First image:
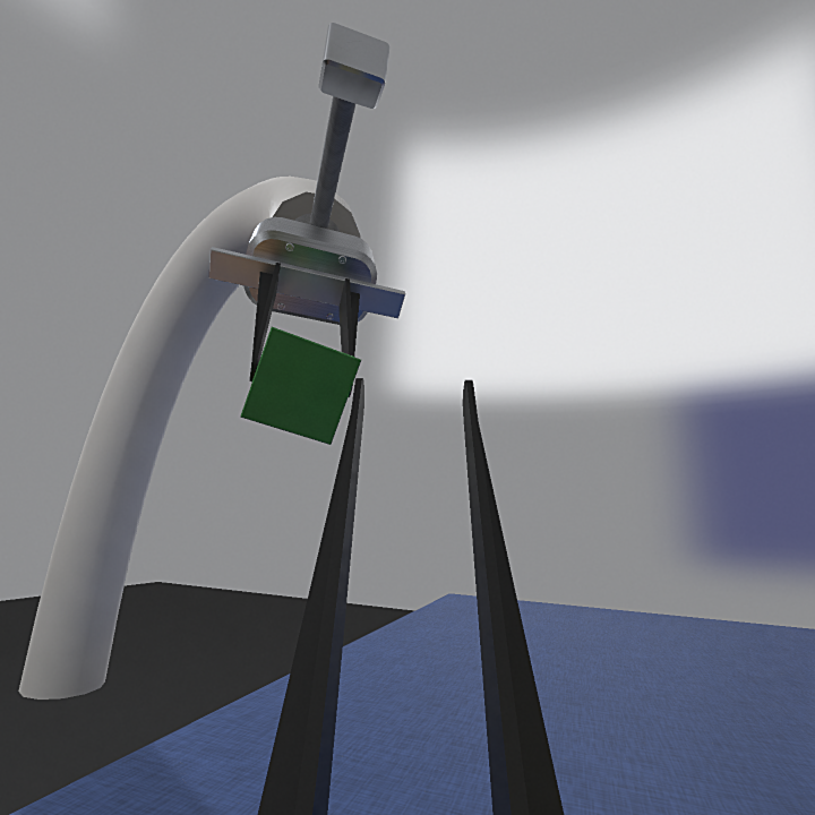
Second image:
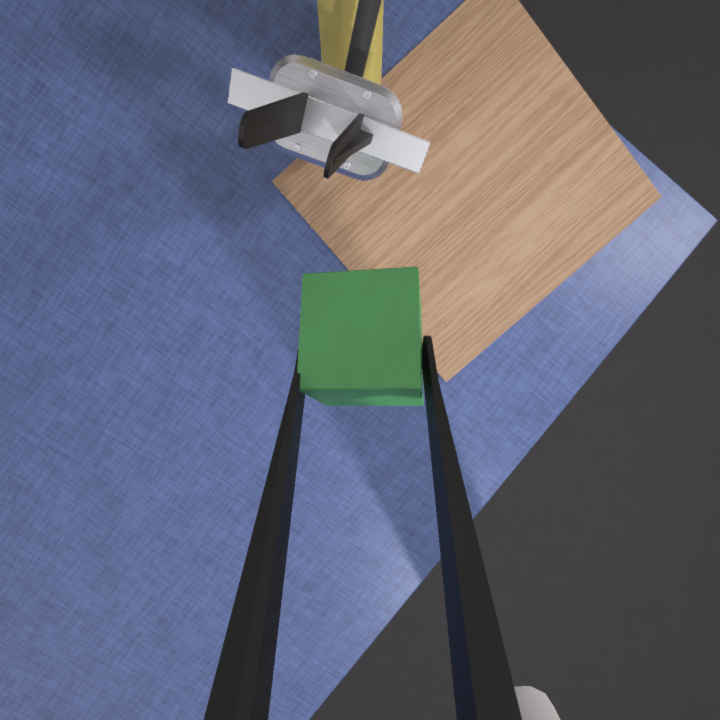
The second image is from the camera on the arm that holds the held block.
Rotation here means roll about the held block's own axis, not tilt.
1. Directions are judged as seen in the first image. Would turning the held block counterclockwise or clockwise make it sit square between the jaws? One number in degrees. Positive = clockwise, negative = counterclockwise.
-10
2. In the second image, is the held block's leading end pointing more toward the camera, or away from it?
Away
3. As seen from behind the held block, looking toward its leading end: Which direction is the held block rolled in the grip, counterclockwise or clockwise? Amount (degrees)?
10° counterclockwise
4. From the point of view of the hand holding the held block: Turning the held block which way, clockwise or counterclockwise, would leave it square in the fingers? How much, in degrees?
10° clockwise
